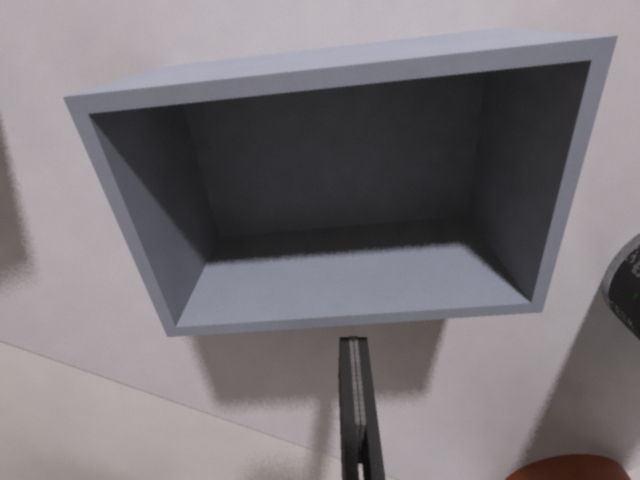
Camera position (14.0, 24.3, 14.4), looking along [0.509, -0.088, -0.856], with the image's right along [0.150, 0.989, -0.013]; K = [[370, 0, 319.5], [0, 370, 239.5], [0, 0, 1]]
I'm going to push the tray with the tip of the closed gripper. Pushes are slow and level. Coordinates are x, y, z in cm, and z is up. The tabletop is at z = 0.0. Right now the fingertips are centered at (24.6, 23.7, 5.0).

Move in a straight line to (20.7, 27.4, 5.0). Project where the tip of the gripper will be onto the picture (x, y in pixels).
(458, 253)

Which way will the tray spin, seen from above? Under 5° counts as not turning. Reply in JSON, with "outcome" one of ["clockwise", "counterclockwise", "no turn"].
{"outcome": "counterclockwise"}

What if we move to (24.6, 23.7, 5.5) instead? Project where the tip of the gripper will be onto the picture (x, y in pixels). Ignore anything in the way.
(352, 368)

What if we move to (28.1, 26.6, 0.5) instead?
(410, 327)
